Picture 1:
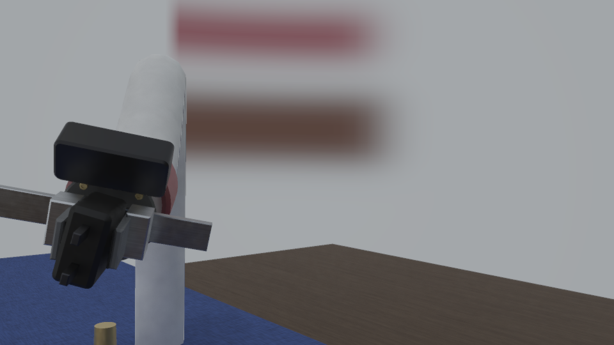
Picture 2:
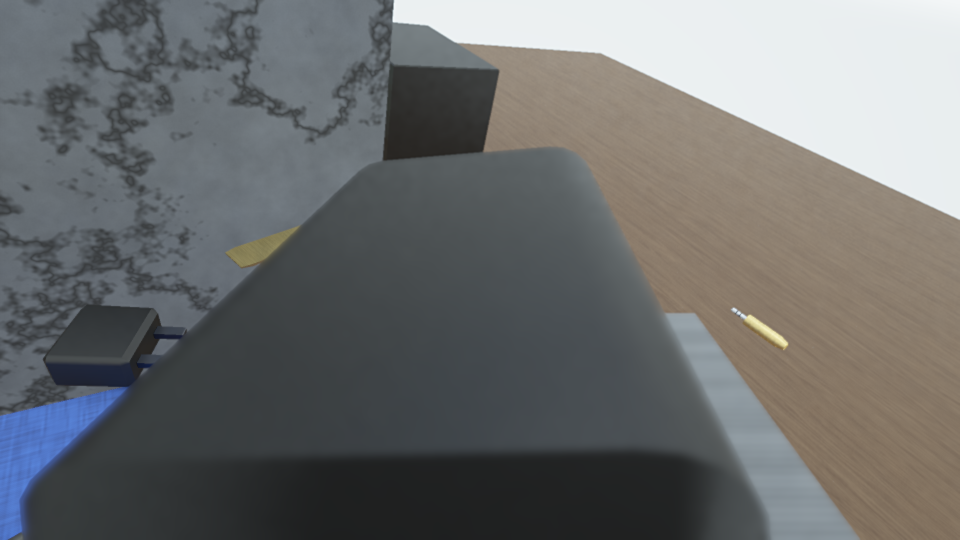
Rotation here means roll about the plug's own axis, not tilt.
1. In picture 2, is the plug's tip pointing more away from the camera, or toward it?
Away
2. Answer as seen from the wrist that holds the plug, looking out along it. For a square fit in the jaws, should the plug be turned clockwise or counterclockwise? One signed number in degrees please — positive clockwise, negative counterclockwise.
+6
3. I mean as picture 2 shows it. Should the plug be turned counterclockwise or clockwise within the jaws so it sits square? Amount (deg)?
6° clockwise
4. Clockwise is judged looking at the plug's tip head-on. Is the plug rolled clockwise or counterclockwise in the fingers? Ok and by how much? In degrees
6° clockwise
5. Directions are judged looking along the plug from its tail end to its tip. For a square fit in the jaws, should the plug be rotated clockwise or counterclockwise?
Clockwise
